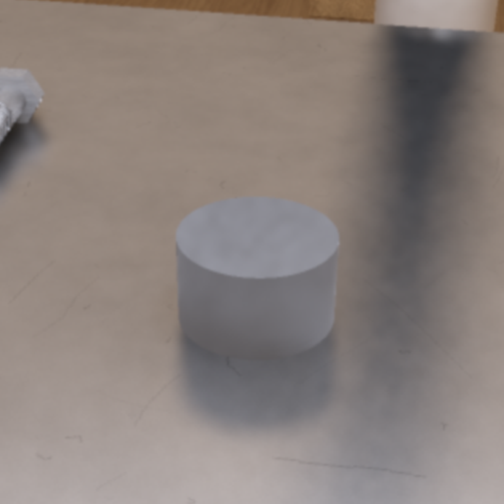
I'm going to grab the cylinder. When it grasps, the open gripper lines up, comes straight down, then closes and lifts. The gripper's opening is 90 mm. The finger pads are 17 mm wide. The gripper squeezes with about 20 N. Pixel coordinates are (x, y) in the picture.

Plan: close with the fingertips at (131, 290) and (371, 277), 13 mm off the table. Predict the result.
It's held firmly, and lifts cleanly.
